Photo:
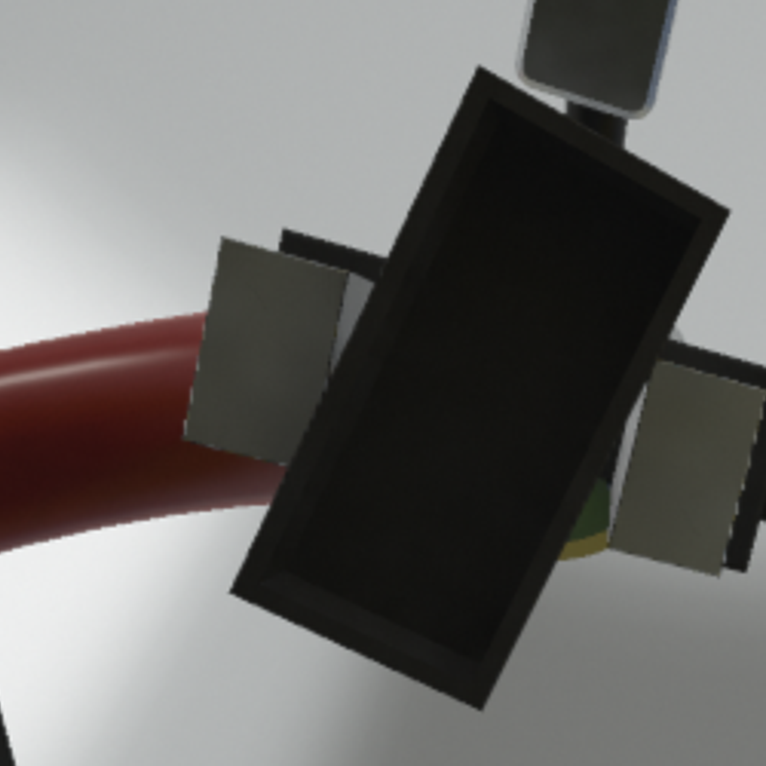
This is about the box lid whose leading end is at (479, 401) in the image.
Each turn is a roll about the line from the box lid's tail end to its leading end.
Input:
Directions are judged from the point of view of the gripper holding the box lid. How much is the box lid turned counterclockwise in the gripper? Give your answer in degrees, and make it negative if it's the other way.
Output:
+13
